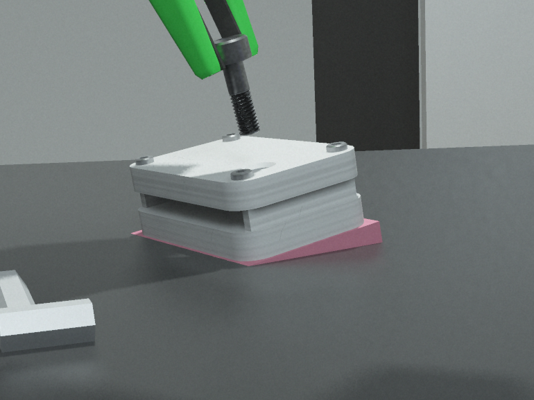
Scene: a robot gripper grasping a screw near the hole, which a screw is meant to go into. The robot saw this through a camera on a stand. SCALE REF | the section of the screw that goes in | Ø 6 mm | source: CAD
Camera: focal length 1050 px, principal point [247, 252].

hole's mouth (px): [258, 166]
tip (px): [250, 132]
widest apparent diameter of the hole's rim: 26 px
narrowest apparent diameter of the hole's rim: 5 px
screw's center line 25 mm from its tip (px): [226, 42]
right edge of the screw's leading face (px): [260, 130]
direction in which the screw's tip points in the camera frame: [0.25, 0.92, 0.30]
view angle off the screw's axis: 79°
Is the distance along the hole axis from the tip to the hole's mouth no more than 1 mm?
no
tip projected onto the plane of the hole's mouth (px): [255, 168]
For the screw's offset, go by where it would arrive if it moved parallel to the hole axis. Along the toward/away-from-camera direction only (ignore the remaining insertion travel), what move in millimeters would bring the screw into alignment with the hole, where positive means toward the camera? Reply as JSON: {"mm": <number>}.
{"mm": -3}
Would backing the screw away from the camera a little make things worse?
No
